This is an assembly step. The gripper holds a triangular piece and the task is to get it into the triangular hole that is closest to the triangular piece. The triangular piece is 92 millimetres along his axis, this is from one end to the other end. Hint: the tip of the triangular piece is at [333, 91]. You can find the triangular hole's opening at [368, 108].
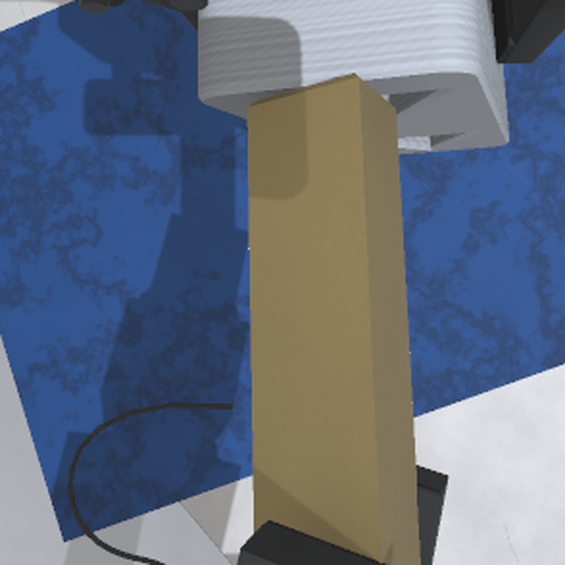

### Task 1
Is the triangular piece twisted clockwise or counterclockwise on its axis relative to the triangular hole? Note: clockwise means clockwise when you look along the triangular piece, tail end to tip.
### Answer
Counterclockwise
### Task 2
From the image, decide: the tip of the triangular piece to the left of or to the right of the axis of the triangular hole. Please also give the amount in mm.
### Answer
6 mm left
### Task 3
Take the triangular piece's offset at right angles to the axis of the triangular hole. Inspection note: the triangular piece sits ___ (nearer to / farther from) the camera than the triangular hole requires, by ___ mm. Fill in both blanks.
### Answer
Nearer to, 17 mm
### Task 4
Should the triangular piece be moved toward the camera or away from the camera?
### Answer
away from the camera
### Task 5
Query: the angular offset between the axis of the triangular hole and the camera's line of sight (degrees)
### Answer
79
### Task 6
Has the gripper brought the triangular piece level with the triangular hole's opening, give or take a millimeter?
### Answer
Yes
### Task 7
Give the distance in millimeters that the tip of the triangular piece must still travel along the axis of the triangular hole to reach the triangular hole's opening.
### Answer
0 mm
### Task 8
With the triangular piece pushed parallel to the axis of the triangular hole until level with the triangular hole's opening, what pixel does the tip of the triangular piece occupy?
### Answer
[333, 91]
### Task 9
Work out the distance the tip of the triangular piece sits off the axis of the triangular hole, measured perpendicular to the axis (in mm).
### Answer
18
